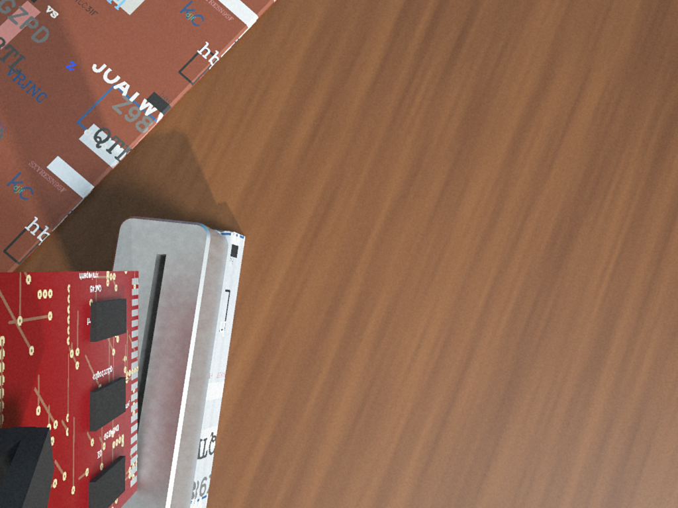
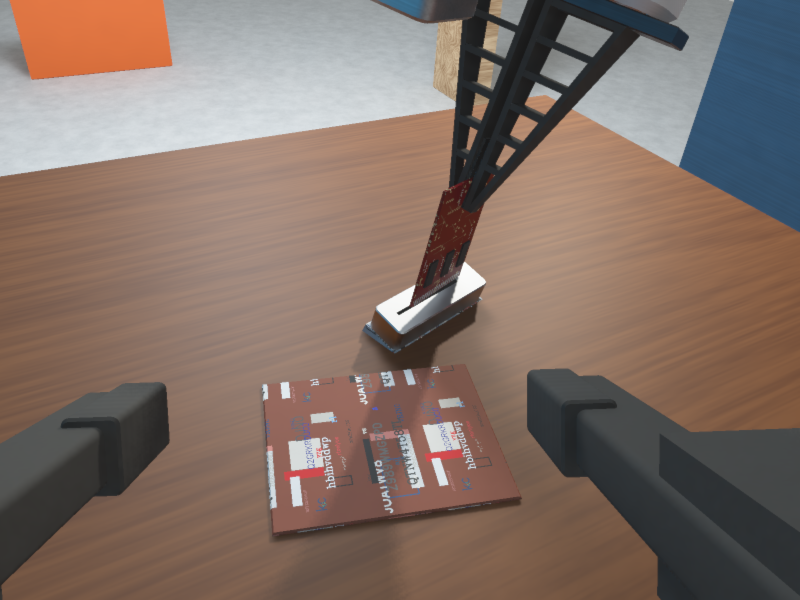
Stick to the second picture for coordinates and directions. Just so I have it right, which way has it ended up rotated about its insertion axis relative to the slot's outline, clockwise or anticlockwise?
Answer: Anticlockwise
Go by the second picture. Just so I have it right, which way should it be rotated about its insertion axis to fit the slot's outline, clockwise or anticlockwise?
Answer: Clockwise
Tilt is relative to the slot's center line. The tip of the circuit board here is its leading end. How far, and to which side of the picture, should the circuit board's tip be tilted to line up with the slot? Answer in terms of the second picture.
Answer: 3.9° to the left
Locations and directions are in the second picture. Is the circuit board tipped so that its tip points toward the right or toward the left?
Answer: Its tip points toward the right.
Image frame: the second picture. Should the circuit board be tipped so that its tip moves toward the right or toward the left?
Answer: Its tip should move toward the left.
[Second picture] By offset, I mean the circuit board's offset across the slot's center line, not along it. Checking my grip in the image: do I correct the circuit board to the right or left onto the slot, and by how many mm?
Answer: Left, 2 mm
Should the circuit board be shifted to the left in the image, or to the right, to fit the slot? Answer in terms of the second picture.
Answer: It should be shifted to the left.
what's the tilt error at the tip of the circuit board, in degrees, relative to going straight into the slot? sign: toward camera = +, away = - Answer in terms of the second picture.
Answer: +8.8°
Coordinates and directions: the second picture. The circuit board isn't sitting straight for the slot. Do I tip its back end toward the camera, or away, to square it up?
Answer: Toward
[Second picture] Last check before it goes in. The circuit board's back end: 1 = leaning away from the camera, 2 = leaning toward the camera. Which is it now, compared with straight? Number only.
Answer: 1
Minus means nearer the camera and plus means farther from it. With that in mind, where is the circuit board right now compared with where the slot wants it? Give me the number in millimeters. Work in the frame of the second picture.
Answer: +3 mm
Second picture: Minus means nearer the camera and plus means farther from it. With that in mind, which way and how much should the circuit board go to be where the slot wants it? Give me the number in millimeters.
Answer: -3 mm
